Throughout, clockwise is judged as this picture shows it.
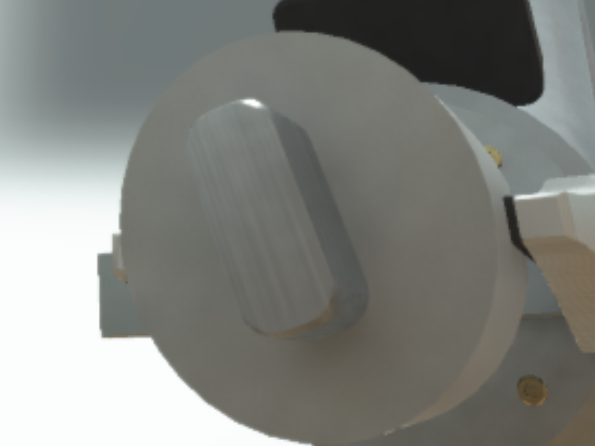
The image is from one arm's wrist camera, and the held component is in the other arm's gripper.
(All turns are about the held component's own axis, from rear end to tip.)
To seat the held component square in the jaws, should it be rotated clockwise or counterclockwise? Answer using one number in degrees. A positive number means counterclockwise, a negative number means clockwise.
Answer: -14.6
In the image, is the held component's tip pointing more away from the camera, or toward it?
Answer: toward
